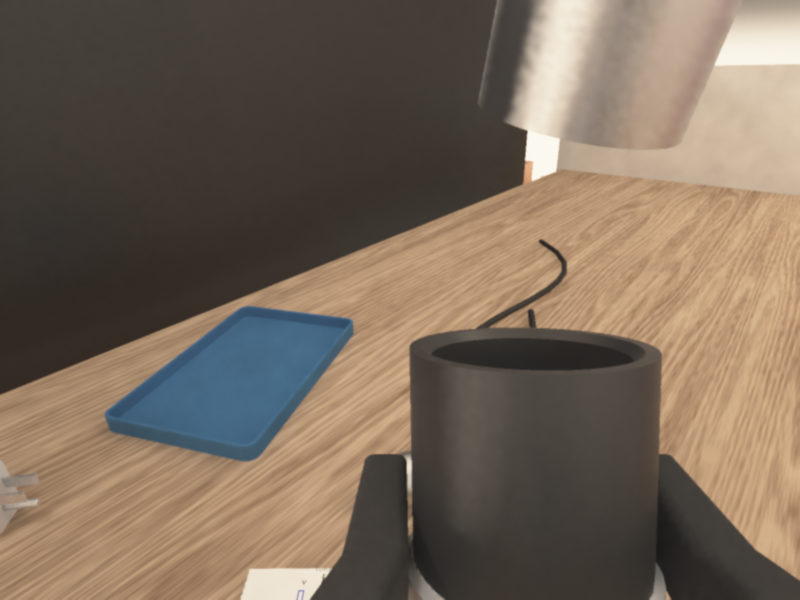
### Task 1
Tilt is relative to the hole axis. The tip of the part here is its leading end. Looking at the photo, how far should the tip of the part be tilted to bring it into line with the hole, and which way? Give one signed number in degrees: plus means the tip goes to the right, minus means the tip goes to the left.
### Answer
15°

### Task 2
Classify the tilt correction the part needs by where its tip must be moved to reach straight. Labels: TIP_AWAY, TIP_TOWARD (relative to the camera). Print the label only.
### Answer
TIP_TOWARD

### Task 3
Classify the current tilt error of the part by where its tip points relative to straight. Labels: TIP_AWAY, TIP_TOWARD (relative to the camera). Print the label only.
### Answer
TIP_AWAY

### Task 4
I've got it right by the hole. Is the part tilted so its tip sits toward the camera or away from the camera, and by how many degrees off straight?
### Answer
Tip away from the camera, 26°

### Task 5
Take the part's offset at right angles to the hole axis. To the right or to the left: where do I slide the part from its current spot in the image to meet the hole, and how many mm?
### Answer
To the left, 6.9 mm

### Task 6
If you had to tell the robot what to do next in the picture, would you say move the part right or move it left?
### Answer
I'd say move it left.
